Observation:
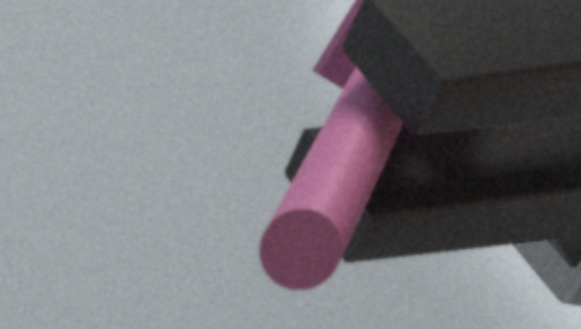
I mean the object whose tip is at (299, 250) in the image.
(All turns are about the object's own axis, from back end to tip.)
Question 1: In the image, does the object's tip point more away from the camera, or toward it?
toward
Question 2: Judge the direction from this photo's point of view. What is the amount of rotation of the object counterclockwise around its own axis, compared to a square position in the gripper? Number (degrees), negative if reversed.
-6.0
